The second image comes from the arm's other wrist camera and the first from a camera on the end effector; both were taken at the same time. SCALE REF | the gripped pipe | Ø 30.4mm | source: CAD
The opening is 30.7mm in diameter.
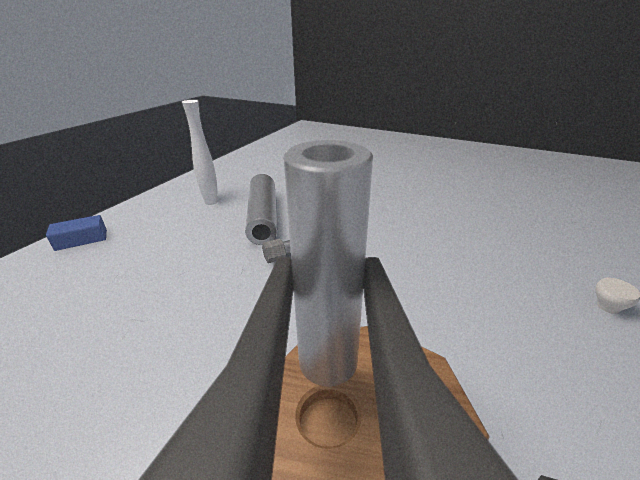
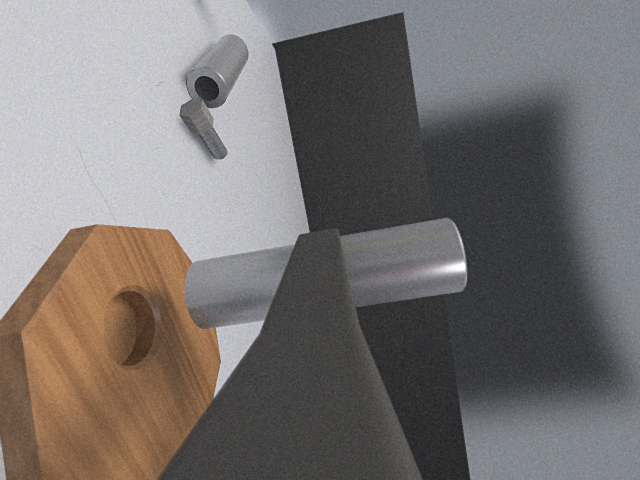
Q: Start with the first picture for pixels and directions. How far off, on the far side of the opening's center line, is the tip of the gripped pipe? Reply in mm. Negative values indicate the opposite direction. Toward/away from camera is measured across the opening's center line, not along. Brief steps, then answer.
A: The first picture: tip at (328, 359), opening at (328, 413)
The second picture: tip at (203, 294), opening at (136, 326)
Let g be the gap along the axis, d the offset away from the first picture's camera, and s the offset to the right in the first picture
s ≈ 0.0 mm
In the first picture it looks 24.9 mm out along the axis: 0.5 g + 0.87 d = 24.9
In the second picture it looks 26.6 mm out along the axis: 0.8 g + 0.45 d + 0.4 s = 26.6
Solving: g = 25.3 mm, d = 14.1 mm
So: 14.1
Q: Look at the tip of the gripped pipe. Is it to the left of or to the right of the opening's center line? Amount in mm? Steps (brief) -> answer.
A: Tip at (328, 359), opening at (328, 413)
Gap along the axis ≈ 25.3 mm
Pushed straight in, it lands at (328, 389)
Its miss has a component of 0.1 px to the left
Scale that way ≈ 1.85 px/mm
Offset = 0.1 / 1.85 = 0.1 mm
So: Left, 0.1 mm
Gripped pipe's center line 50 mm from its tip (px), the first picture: (328, 286)
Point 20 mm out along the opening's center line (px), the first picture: (328, 391)
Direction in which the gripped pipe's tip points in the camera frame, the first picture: [0.00, 0.83, 0.55]
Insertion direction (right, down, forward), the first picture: [0.00, 0.83, 0.55]
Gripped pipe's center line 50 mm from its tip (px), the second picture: (313, 276)
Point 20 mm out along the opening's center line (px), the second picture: (180, 319)
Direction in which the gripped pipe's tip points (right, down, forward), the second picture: [-0.98, 0.17, 0.11]
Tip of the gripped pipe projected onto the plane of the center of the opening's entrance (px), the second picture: (150, 302)
